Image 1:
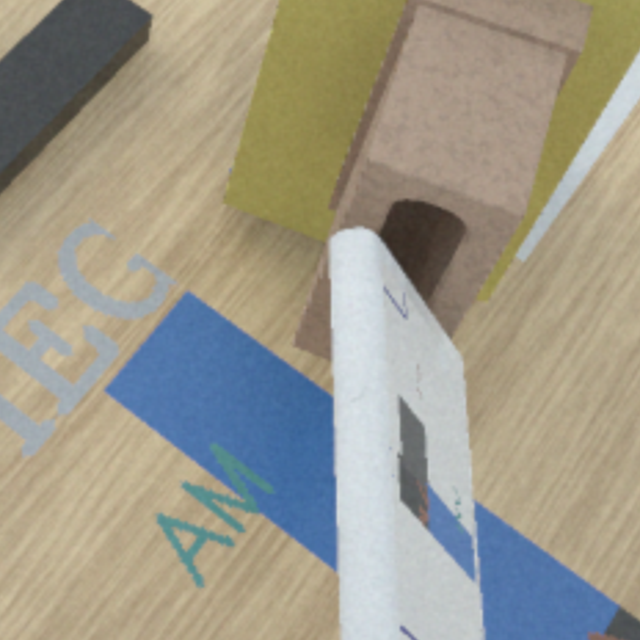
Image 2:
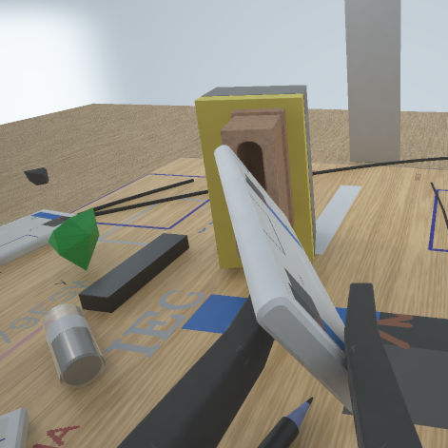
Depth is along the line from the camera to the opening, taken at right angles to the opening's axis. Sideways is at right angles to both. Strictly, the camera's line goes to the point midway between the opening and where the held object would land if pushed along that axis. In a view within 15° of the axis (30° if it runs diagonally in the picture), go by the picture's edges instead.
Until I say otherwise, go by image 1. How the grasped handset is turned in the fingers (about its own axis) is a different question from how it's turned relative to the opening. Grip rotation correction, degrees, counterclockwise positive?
-29.2°

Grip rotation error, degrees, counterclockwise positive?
+29.2°

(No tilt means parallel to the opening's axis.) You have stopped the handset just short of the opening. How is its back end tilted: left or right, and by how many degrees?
Right, 17.6°

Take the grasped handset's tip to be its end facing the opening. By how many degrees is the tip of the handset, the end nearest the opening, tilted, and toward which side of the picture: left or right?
17.6° to the left

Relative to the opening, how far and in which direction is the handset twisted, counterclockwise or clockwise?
It's twisted 29.5° counterclockwise.

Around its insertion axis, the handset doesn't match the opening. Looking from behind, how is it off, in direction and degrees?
Counter-clockwise by 29.5°

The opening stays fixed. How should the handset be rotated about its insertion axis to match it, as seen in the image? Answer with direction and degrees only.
clockwise 29.5 degrees

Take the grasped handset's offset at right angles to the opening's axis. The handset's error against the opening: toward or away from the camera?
Toward

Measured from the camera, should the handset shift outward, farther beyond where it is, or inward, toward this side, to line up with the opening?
Outward

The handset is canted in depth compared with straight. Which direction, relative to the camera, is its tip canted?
Toward the camera

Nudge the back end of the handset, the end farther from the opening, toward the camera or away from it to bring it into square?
Toward the camera

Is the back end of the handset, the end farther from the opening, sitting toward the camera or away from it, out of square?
Away from it

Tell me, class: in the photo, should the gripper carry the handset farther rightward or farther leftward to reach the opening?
It should carry it farther leftward.

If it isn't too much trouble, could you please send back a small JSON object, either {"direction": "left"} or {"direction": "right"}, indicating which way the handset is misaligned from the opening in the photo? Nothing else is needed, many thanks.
{"direction": "right"}

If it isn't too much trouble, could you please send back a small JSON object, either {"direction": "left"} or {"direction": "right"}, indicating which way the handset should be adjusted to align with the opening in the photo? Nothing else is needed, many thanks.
{"direction": "left"}
